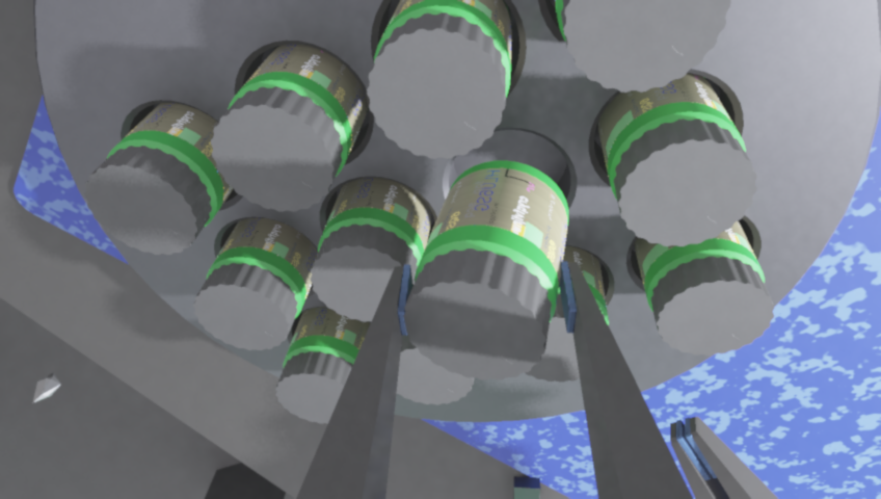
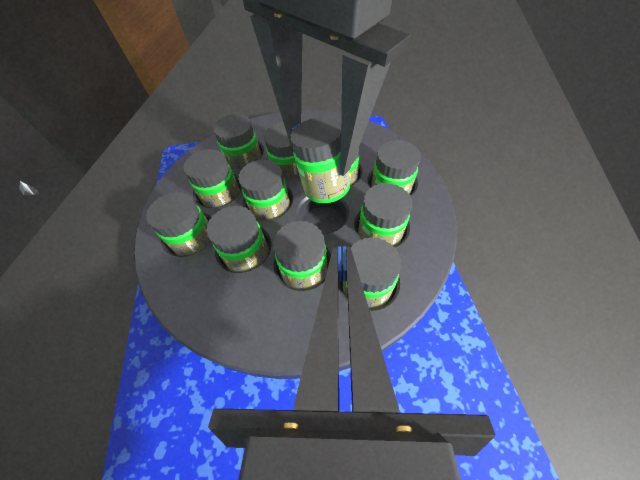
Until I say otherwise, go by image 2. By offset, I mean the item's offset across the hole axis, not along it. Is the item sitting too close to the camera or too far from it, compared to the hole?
Too far
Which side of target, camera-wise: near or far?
Far.
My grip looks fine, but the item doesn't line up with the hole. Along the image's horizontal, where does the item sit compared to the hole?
To the right of it.
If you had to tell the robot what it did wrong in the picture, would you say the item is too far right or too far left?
I'd say it's too far right.
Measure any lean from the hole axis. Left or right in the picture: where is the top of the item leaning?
Left
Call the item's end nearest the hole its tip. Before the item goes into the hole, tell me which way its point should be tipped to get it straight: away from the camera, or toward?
Away
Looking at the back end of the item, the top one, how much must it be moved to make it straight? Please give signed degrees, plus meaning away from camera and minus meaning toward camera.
-5°
